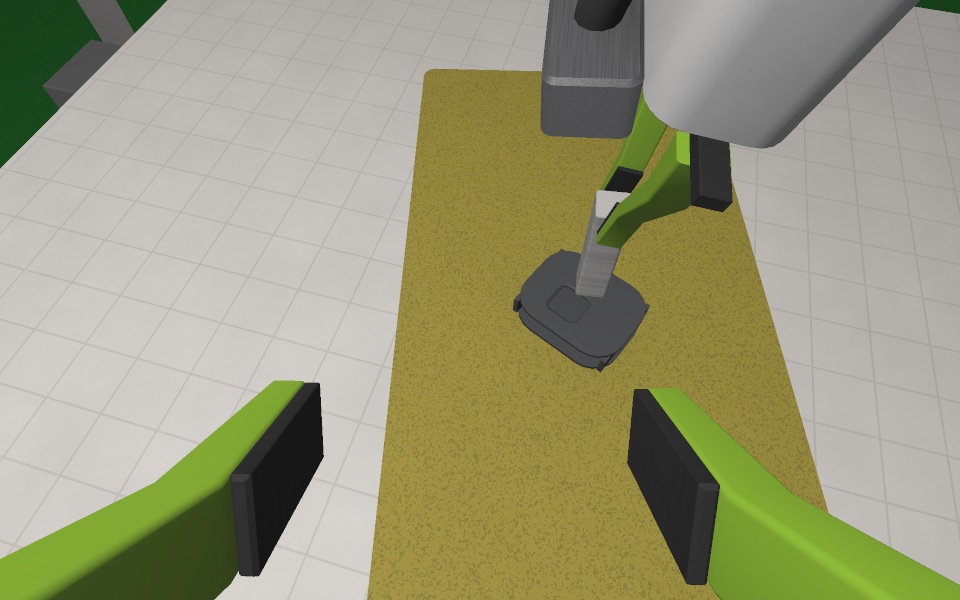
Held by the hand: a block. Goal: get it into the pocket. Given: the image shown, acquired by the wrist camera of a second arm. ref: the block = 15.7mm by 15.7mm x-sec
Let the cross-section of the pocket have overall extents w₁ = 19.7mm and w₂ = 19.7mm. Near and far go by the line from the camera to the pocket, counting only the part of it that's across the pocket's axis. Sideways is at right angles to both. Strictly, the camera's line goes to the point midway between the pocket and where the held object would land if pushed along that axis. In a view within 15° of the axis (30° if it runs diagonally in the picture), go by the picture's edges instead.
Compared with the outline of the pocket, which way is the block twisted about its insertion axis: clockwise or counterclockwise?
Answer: It's twisted counterclockwise.
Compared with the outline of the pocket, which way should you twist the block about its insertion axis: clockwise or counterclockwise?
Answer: Twist it clockwise.
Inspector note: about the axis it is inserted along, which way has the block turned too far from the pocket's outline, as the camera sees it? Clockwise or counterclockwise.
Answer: counterclockwise
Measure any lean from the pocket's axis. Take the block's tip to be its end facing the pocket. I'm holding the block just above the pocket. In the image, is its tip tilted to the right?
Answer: Yes
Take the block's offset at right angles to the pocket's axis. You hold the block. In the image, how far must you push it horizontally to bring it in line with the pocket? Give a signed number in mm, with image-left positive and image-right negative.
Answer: +8.1 mm
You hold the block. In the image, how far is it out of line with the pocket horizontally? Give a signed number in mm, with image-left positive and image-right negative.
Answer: -8.1 mm
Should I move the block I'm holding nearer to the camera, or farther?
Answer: I should move it farther.
